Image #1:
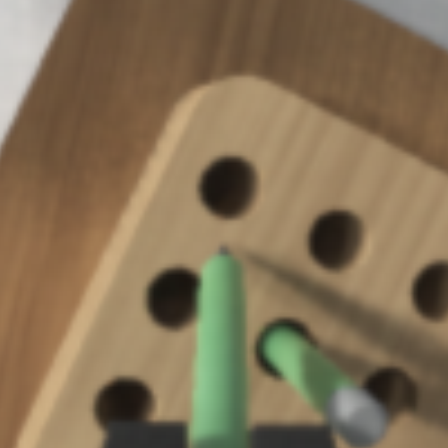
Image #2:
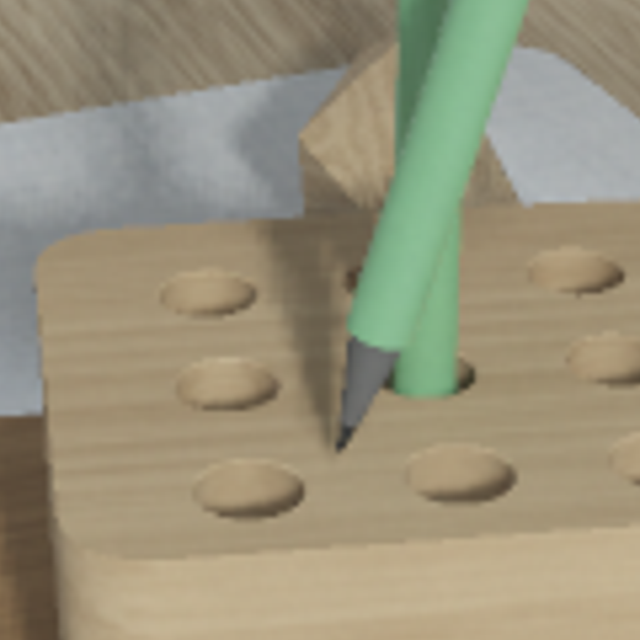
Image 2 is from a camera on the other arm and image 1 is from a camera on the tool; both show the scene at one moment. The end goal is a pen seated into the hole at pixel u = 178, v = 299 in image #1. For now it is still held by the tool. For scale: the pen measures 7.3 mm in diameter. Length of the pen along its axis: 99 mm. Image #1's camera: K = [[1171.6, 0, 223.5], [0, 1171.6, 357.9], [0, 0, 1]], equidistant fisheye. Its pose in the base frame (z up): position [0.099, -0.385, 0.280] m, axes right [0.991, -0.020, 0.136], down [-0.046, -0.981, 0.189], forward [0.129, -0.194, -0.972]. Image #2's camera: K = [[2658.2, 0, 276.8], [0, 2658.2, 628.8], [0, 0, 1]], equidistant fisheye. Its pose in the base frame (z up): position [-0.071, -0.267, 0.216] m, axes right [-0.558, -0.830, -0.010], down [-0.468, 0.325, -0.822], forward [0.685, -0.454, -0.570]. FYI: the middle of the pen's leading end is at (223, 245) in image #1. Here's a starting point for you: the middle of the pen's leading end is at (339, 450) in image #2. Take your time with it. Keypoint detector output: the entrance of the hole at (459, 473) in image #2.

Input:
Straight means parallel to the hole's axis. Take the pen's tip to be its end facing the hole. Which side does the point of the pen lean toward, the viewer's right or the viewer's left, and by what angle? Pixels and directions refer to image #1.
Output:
The viewer's right, 8°

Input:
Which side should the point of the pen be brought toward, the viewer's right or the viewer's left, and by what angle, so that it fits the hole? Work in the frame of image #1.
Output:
The viewer's left, 8°

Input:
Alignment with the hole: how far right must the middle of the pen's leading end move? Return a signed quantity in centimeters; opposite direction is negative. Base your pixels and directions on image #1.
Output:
-0.8

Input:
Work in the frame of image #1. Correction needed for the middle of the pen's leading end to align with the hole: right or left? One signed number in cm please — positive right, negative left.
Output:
-0.8

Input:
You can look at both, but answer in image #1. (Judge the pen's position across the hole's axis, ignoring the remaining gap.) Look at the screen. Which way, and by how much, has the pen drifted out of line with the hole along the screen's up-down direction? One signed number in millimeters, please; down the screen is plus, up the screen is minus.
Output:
-10 mm

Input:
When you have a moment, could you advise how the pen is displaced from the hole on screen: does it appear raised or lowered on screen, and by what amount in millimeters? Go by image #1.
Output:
Raised, 10 mm

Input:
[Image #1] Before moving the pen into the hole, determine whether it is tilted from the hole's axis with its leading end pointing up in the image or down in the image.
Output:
Up

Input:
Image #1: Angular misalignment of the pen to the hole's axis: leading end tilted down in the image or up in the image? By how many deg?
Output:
14° up
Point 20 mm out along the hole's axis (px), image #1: (189, 316)
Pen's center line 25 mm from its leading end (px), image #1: (222, 297)
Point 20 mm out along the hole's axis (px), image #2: (464, 306)
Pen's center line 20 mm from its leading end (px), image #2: (393, 287)
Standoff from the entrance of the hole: 0.2 cm
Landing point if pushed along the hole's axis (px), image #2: (339, 467)
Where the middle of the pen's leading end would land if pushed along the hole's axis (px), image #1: (222, 244)

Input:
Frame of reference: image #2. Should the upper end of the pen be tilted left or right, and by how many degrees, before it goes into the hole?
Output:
Left, 16 degrees

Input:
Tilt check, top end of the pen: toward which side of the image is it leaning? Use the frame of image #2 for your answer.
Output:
Right
